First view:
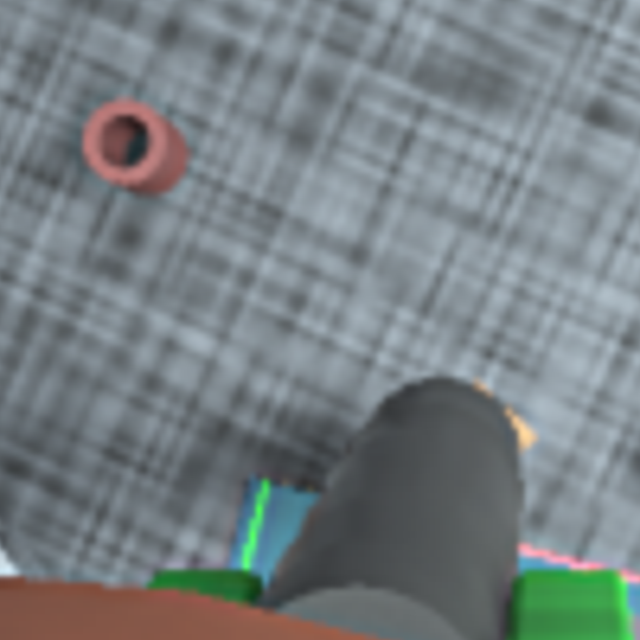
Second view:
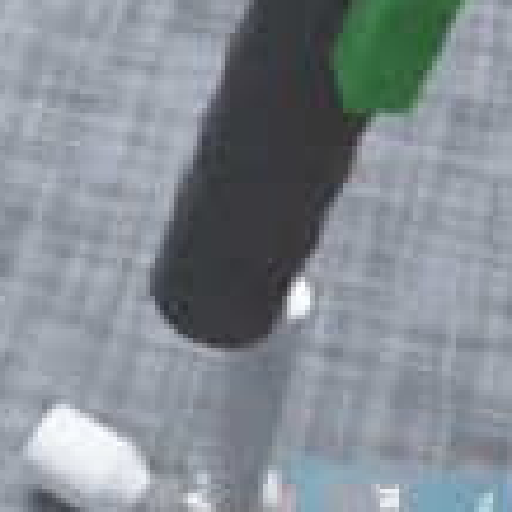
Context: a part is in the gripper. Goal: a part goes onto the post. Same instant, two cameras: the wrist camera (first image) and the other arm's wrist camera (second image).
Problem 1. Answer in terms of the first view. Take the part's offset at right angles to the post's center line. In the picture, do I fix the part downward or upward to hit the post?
Fix it downward in the picture.
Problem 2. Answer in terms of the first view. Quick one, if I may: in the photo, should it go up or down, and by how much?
Down, 9.1 mm
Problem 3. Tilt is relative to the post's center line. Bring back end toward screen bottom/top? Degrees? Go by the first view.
Toward screen top, 8°
